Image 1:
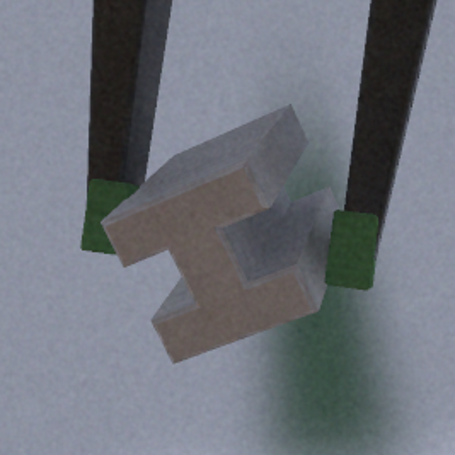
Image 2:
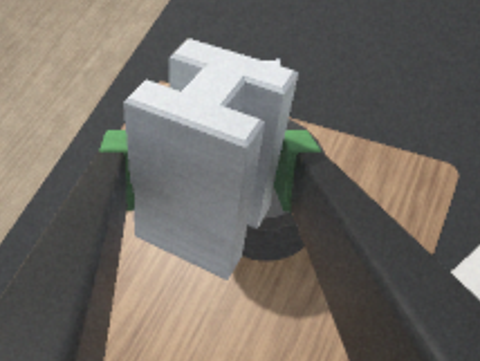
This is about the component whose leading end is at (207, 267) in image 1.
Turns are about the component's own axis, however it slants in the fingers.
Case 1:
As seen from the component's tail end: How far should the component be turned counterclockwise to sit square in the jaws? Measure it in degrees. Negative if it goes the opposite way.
+30
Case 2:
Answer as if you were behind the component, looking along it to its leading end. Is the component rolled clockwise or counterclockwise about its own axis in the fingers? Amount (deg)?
clockwise, 30°
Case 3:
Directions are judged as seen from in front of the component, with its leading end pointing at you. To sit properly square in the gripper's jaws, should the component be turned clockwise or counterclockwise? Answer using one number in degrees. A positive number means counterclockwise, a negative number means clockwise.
-30
